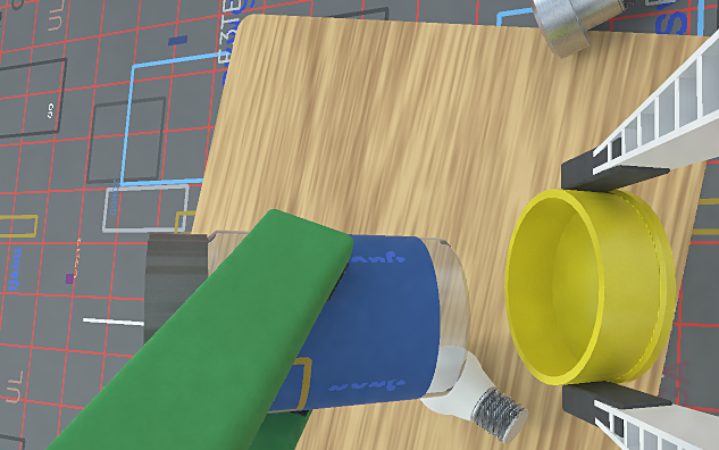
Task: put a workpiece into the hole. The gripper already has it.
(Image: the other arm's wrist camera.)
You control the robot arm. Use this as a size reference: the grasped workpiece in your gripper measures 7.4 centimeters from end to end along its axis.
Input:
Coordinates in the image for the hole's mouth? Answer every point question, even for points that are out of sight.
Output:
(547, 286)
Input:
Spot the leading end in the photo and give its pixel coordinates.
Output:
(442, 316)
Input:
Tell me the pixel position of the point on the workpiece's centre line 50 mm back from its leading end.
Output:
(261, 321)
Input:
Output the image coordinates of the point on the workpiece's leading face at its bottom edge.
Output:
(443, 388)
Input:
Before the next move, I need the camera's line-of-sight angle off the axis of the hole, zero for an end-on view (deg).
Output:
60 degrees
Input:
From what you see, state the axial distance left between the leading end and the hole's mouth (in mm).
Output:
28.0 mm
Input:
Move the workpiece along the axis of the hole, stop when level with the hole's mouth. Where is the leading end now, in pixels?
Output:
(524, 313)
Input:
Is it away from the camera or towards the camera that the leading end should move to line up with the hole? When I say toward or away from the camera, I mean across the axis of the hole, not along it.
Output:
towards
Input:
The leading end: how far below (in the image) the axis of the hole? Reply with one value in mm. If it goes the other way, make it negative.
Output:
8.2
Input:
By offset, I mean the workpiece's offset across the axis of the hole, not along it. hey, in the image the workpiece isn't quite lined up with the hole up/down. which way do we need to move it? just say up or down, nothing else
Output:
up
